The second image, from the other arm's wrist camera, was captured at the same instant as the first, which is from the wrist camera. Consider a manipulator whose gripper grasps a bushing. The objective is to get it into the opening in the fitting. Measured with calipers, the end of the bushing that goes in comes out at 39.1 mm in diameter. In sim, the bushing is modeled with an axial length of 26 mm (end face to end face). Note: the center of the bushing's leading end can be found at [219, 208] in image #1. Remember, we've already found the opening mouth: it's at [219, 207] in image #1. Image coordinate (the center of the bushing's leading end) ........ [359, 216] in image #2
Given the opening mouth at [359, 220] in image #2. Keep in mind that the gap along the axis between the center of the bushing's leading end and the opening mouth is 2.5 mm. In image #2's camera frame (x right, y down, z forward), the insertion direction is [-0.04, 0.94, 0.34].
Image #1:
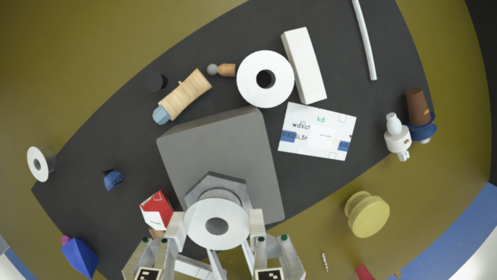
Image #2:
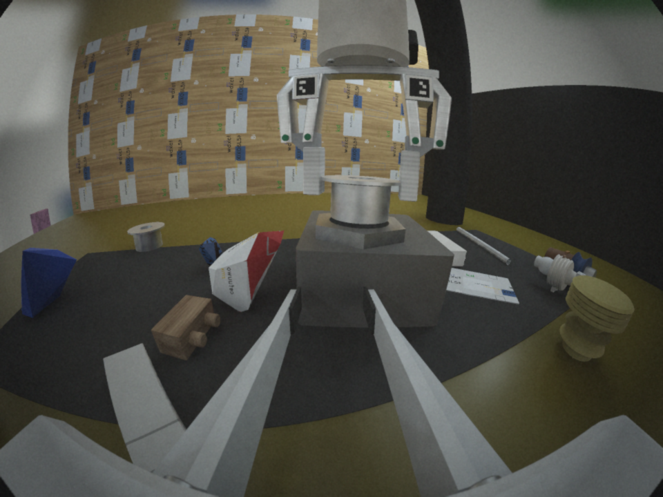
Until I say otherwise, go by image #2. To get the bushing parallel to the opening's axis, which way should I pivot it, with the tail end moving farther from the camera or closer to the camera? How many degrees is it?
0 degrees
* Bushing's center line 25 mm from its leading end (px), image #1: [217, 225]
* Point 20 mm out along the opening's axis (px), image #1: [217, 220]
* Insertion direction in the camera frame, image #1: [-0.05, -0.27, 0.96]
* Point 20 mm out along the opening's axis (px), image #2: [361, 191]
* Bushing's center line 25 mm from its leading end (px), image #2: [361, 179]
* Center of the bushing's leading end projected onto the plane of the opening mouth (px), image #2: [359, 220]
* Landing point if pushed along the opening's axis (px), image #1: [219, 206]

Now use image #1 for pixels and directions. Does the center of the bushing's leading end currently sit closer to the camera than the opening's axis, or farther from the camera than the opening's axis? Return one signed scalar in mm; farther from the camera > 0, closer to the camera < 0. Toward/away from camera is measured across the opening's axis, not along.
-0.2
